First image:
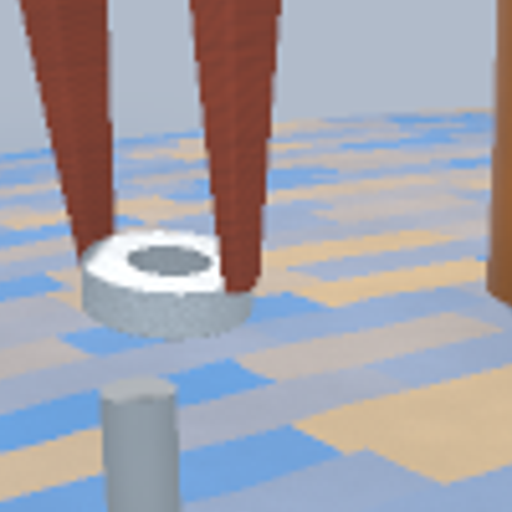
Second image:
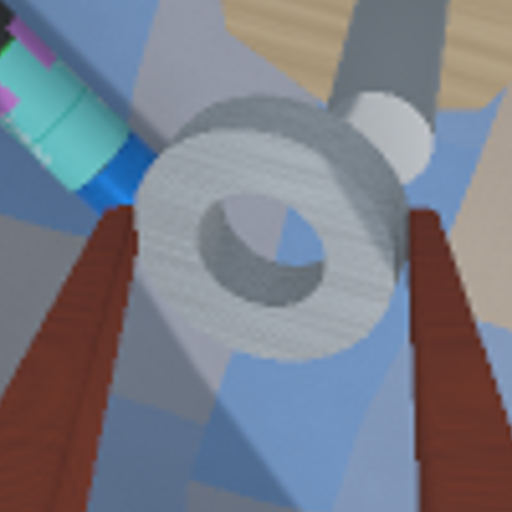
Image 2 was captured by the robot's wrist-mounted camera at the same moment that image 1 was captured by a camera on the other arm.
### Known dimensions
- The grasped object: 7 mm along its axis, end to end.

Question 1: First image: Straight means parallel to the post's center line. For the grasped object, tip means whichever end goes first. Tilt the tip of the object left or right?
Right
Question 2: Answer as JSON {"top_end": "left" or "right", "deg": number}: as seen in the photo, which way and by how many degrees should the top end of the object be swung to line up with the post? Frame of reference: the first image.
{"top_end": "left", "deg": 4.6}
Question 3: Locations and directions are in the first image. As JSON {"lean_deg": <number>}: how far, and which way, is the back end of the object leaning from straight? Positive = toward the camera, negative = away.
{"lean_deg": 7.2}
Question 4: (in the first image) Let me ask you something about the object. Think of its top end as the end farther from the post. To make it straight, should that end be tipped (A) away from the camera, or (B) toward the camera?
A
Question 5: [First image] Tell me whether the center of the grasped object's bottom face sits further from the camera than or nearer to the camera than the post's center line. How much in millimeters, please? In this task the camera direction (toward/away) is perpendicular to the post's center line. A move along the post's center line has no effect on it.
5.5 mm nearer
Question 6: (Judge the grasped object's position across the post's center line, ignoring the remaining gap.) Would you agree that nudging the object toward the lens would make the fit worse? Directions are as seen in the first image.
Yes
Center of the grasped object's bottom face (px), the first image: [166, 305]
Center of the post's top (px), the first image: [137, 389]
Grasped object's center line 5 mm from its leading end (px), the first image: [168, 272]
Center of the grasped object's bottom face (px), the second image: [283, 211]
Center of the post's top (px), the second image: [375, 142]
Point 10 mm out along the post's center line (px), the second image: [365, 196]
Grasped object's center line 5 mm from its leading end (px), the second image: [266, 240]
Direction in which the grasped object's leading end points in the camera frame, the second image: [0.26, -0.41, 0.87]
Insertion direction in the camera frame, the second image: [0.11, -0.46, 0.88]
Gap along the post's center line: 14.5 mm
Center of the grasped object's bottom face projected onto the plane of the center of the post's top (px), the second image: [306, 132]
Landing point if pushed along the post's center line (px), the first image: [169, 400]
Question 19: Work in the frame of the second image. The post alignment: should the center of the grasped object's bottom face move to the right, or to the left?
Right
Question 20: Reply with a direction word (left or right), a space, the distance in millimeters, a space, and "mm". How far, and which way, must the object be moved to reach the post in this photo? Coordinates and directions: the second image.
right 7.2 mm
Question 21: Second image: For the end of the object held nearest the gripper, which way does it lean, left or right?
left
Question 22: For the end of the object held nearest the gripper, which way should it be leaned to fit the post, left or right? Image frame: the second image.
right
